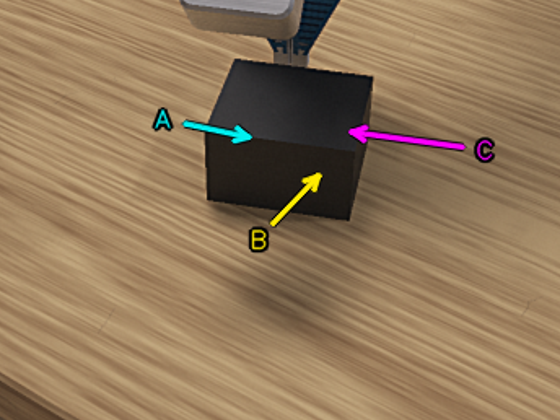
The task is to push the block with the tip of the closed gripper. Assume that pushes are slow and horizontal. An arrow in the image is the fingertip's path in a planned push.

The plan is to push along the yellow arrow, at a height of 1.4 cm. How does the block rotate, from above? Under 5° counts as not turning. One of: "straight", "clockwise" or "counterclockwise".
counterclockwise
